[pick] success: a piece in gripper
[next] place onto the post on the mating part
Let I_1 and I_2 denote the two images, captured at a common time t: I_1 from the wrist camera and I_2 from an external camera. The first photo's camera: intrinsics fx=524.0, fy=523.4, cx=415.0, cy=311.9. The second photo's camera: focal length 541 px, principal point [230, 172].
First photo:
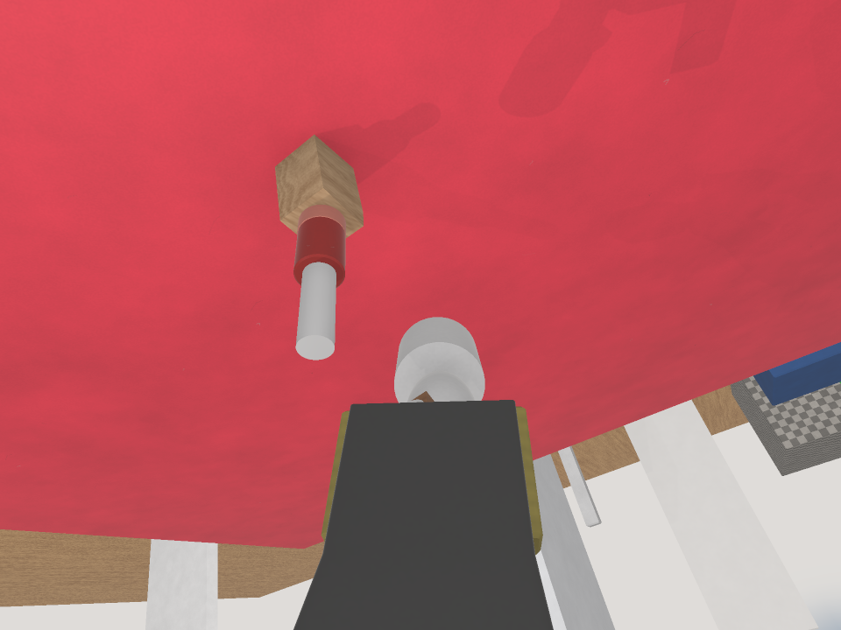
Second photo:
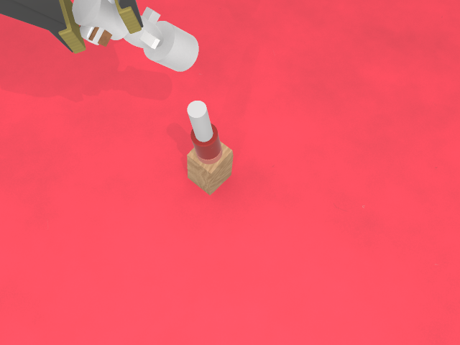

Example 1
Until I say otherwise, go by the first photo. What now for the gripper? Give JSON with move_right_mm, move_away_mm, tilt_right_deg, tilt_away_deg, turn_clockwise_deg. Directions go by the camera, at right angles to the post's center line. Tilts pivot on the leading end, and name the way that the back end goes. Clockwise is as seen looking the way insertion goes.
{"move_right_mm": -33.5, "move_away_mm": 0.9, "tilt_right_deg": 6, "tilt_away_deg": 30, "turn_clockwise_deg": 0}
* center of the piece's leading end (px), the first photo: [437, 354]
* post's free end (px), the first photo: [315, 347]
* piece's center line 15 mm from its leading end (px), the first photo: [438, 375]
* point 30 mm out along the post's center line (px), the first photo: [309, 443]
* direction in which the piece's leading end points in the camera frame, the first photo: [0.02, -0.27, 0.96]
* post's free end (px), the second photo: [196, 109]
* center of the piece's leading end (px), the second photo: [183, 52]
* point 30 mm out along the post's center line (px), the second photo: [188, 79]
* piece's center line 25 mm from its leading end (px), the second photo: [153, 38]
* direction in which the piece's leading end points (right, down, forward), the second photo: [0.54, 0.12, 0.83]
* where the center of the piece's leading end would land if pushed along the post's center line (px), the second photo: [184, 58]
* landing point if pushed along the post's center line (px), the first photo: [435, 339]
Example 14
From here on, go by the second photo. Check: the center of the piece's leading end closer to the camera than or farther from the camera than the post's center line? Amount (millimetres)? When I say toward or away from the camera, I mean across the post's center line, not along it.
33.4 mm farther
